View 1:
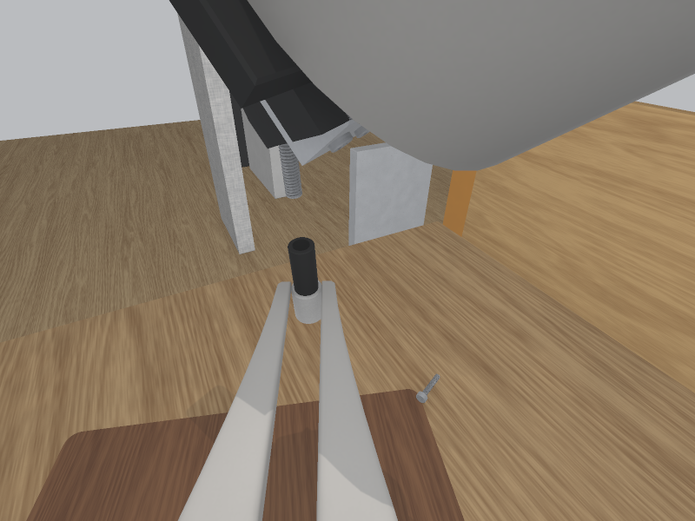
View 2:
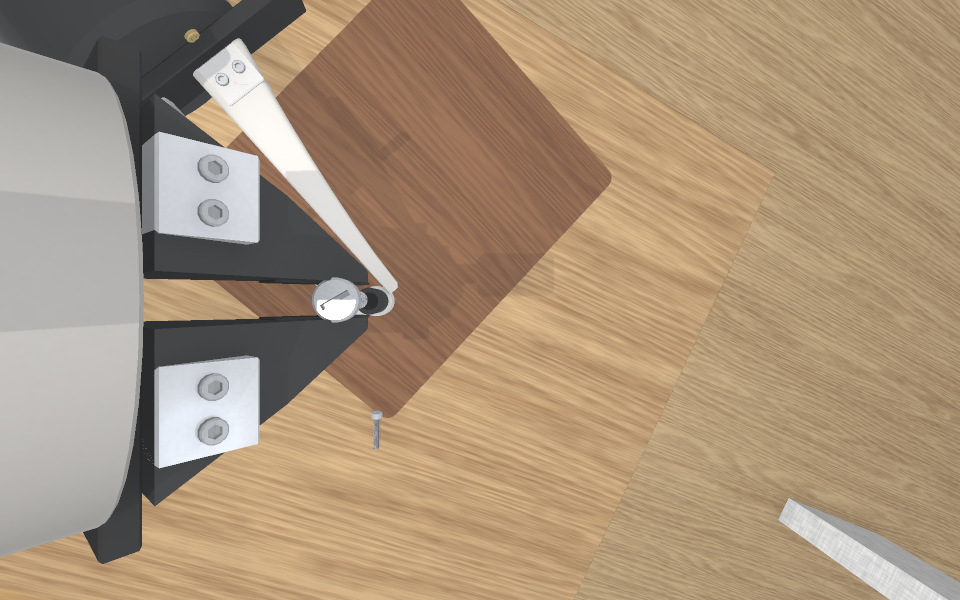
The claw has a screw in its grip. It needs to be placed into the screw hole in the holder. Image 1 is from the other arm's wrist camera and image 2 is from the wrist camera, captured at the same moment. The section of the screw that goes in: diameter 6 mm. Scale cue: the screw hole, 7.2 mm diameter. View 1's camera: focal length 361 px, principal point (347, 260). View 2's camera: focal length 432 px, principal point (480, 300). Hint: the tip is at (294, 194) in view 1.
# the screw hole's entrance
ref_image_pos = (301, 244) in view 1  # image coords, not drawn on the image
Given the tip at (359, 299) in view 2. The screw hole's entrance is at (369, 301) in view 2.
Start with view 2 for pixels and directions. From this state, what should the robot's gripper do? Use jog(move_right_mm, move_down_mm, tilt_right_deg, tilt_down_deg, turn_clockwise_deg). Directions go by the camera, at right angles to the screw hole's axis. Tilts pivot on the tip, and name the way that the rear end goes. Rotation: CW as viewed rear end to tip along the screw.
jog(0.2, 0.5, 0, 0, 0)
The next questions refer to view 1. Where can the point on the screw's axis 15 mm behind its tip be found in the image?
(288, 155)
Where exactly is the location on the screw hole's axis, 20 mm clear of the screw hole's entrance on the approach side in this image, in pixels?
(295, 202)
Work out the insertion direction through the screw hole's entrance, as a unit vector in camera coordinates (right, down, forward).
[0.01, 0.73, 0.68]
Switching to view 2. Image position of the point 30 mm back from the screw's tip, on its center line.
(341, 299)
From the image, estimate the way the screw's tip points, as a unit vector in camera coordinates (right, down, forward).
[-0.12, 0.00, 0.99]
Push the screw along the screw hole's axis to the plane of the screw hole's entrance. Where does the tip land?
(368, 299)
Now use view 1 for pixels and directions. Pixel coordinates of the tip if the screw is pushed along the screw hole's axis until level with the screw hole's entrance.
(300, 245)
